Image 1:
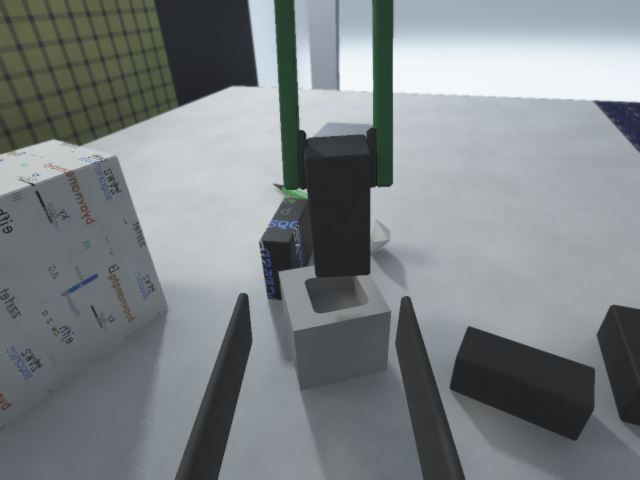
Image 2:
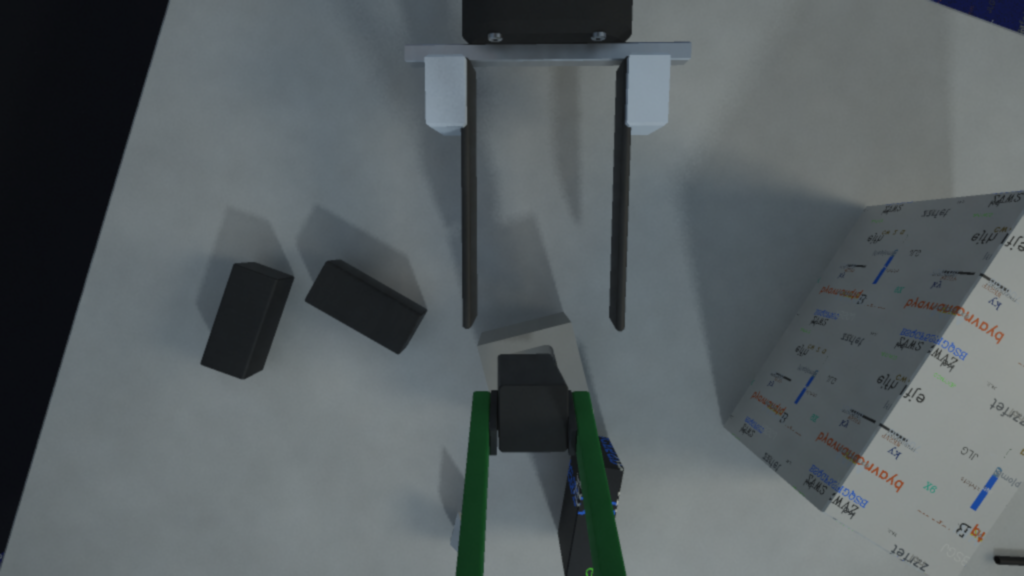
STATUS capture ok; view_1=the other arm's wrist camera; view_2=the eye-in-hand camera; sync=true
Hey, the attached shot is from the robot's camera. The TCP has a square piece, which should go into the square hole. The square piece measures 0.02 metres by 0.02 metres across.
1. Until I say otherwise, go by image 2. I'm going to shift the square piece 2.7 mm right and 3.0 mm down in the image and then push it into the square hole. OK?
Not yet. Turn the square piece 14.3° counterclockwise, as seen from its back end. Then make that move, and push it straight in.
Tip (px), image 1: (342, 261)
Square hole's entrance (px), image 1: (335, 291)
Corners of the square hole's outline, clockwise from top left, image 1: (303, 279), (353, 270), (370, 303), (315, 314)
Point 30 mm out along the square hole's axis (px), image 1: (334, 228)
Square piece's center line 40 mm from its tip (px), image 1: (337, 160)
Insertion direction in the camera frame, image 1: [0.03, 0.84, 0.54]
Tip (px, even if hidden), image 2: (524, 380)
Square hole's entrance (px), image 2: (530, 377)
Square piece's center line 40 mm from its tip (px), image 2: (532, 413)
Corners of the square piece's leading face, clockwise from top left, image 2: (498, 355), (551, 354), (550, 406), (498, 406)
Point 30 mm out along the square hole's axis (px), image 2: (533, 398)
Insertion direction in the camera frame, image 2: [0.00, -0.07, 1.00]
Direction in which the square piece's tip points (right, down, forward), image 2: [-0.03, -0.07, 1.00]
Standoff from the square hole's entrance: 17.2 mm
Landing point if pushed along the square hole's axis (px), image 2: (523, 370)
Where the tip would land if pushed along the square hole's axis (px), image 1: (342, 295)
